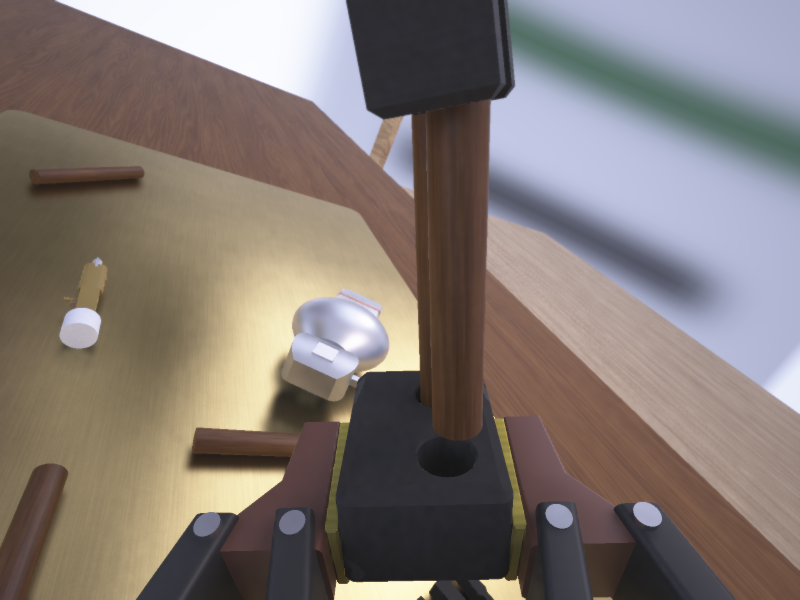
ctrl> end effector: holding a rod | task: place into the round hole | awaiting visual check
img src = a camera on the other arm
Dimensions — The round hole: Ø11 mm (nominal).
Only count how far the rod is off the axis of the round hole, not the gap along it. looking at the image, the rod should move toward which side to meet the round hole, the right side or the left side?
the left side

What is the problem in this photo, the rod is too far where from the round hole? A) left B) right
B

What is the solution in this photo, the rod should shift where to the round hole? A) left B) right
A
